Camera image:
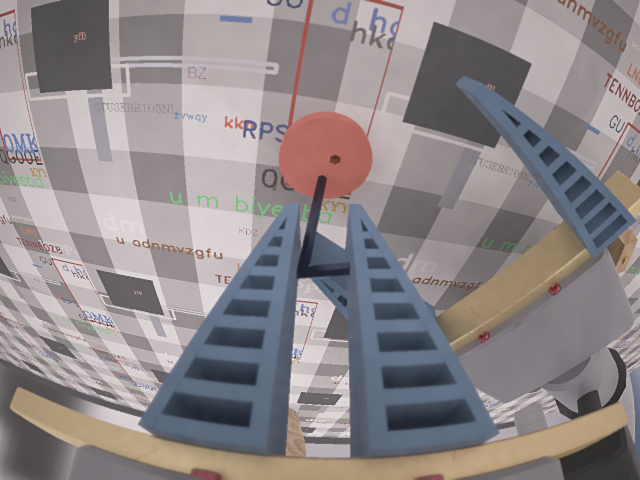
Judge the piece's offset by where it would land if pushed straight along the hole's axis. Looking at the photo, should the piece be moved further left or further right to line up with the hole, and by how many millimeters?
Further right, 5 mm
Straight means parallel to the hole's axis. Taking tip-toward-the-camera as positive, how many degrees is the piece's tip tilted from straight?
8 degrees
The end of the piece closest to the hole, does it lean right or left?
It leans right.
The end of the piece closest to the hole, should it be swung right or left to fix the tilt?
It should be swung left.
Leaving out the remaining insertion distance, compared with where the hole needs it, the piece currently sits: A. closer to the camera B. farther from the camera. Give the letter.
B
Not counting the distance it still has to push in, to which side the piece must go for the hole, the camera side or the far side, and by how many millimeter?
To the camera side, 7 mm.
